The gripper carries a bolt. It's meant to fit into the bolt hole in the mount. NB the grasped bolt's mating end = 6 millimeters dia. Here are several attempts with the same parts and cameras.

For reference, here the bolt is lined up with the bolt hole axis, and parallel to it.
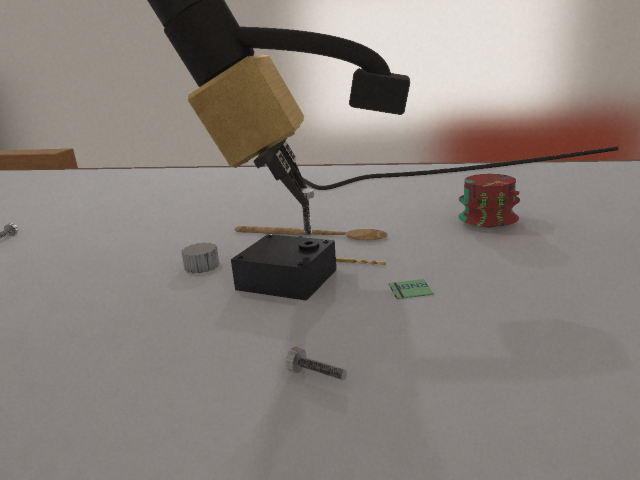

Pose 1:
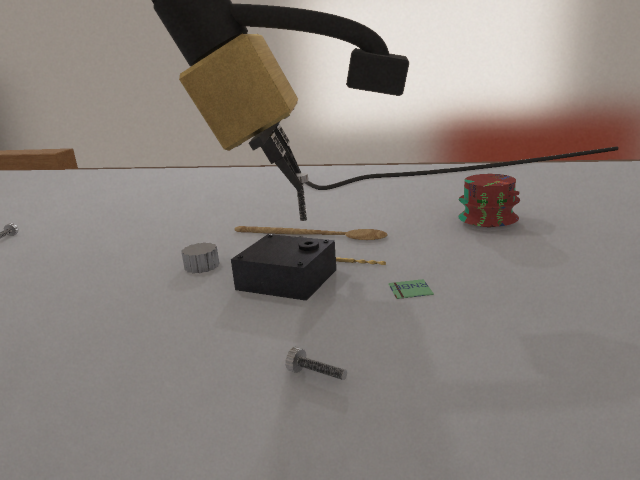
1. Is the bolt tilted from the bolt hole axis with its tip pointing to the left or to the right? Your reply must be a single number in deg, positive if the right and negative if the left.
1
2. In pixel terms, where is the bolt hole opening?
(308, 243)

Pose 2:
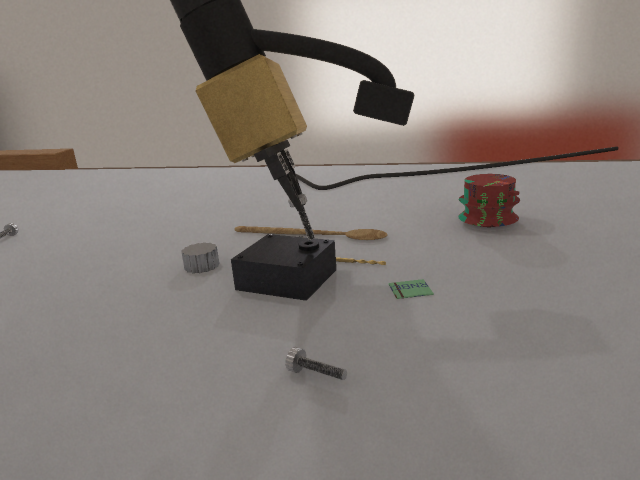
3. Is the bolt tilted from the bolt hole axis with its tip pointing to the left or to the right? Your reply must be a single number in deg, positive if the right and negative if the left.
15
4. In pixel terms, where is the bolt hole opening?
(308, 243)

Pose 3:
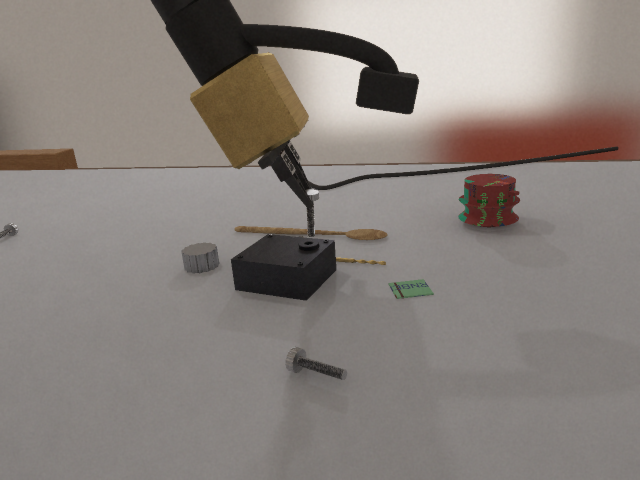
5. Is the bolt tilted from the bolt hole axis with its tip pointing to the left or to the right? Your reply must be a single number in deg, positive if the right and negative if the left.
-2
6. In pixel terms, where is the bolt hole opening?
(308, 243)

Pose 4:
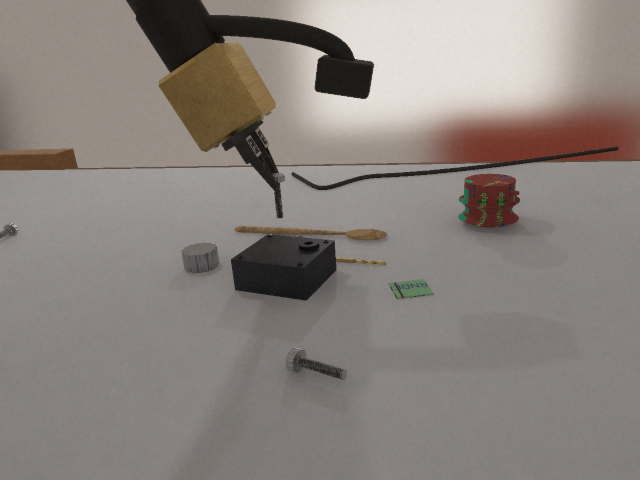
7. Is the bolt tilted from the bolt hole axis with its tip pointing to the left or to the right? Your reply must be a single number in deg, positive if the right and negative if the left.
0
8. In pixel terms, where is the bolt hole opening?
(308, 243)

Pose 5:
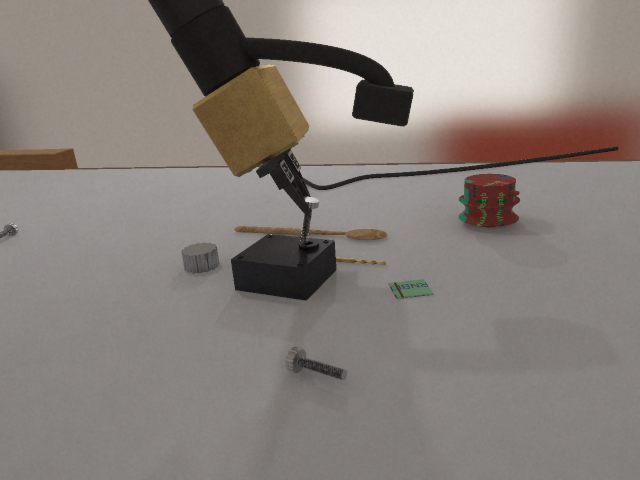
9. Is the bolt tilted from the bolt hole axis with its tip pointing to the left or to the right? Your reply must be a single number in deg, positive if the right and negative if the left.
-12
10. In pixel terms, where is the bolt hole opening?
(308, 243)

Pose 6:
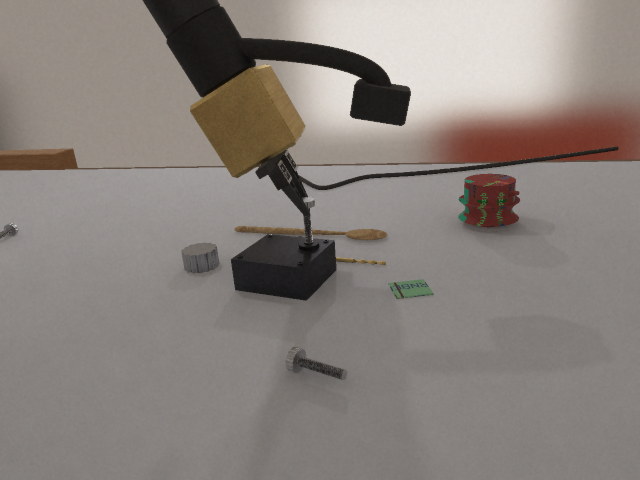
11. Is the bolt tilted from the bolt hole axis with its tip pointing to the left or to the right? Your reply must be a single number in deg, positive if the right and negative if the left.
0
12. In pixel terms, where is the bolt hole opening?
(308, 243)

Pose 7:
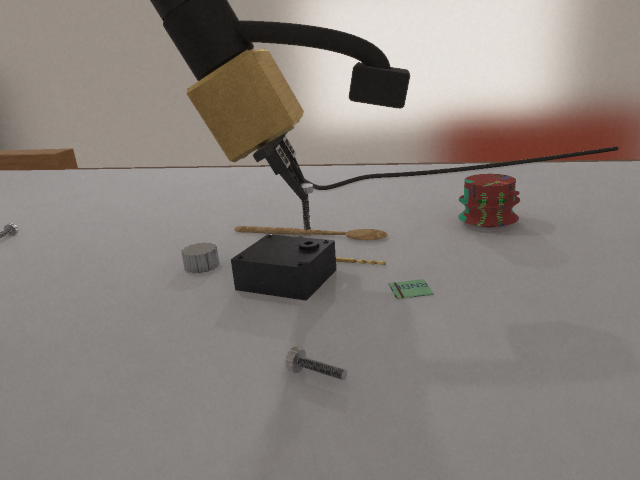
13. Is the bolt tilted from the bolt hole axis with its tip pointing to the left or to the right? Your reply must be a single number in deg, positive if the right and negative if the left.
0
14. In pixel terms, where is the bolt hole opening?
(308, 243)
